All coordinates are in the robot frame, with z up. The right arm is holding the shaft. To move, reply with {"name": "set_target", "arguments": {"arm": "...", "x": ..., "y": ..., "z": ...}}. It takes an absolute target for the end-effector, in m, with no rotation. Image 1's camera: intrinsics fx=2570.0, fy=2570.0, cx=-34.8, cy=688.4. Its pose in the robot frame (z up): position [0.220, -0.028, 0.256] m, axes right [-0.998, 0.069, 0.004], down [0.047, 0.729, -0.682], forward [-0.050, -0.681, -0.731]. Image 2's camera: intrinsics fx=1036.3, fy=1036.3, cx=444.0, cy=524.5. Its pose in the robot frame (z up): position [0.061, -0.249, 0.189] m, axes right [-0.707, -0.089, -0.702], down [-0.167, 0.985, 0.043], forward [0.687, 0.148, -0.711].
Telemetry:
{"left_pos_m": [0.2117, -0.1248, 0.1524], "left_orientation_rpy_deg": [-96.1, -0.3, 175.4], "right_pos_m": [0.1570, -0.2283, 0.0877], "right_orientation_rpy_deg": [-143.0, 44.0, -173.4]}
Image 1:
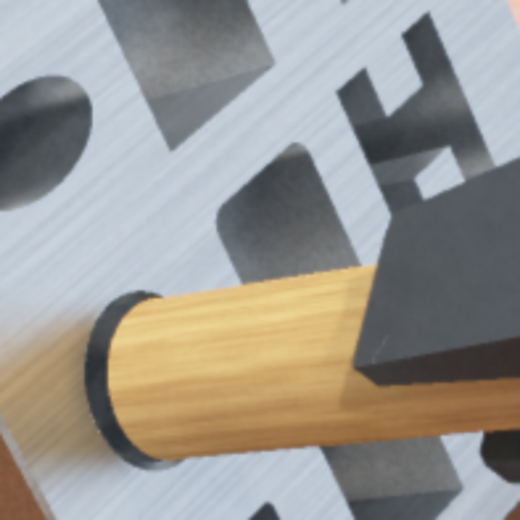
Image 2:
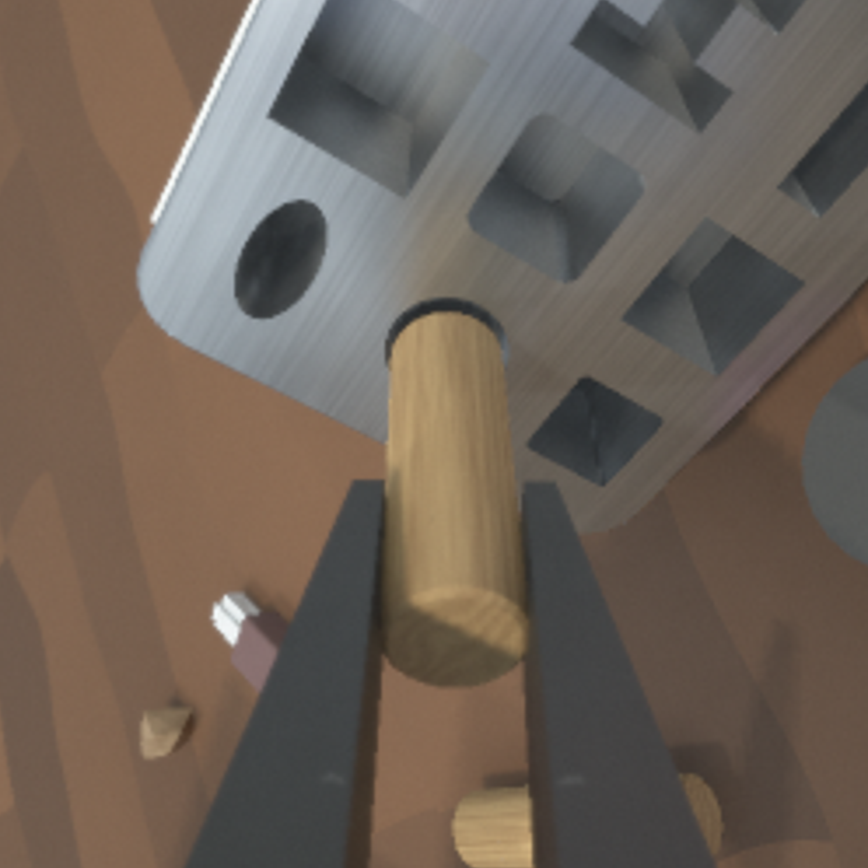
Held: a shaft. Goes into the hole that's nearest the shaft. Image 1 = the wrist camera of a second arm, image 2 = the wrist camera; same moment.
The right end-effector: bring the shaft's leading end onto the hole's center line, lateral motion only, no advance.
{"name": "set_target", "arguments": {"arm": "right", "x": 0.1570, "y": -0.2284, "z": 0.0877}}
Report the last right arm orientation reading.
[-143.0, 44.0, -173.4]
